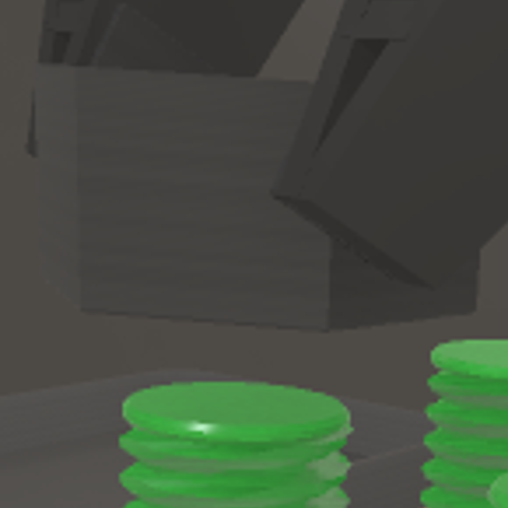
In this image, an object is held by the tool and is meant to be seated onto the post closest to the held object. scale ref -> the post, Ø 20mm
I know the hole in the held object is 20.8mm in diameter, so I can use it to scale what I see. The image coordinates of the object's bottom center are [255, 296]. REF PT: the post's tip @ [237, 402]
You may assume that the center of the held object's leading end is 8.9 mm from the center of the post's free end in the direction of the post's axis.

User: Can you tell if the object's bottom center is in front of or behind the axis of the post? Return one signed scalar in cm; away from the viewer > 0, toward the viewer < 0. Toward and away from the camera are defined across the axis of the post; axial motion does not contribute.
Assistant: 0.02

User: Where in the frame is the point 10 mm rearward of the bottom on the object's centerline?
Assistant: [257, 170]

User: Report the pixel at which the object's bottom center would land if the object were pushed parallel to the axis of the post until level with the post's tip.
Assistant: [253, 402]

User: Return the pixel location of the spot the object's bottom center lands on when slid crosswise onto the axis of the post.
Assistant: [238, 296]
